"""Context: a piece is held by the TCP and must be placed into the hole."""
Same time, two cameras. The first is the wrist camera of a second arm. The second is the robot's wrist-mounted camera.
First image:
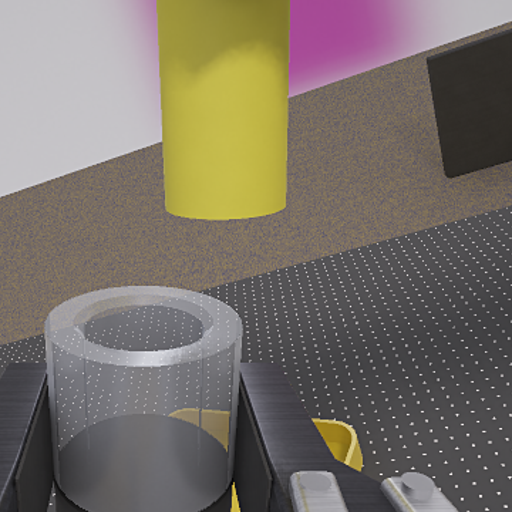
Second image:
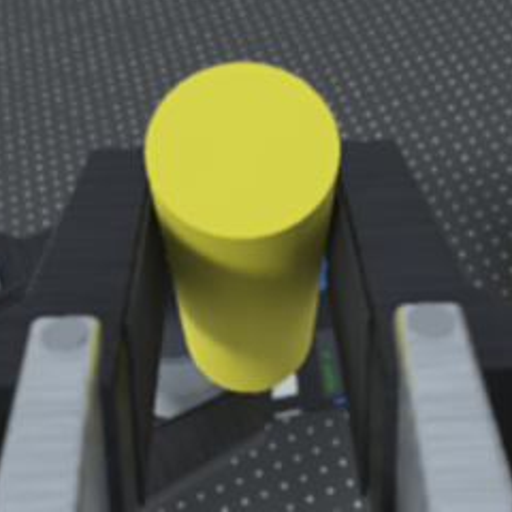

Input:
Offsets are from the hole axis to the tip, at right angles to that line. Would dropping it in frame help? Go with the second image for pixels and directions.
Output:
No

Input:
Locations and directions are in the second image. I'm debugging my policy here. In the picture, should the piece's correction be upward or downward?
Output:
Upward

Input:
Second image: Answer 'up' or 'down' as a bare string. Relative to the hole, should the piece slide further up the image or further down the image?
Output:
up

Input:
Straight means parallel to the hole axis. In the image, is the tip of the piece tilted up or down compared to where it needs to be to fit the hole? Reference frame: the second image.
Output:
down

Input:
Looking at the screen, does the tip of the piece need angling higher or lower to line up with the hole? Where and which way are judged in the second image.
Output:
Higher

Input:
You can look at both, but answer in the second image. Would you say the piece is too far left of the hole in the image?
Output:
No

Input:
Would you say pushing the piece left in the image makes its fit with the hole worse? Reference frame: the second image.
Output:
No

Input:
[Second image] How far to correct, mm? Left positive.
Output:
16.1 mm
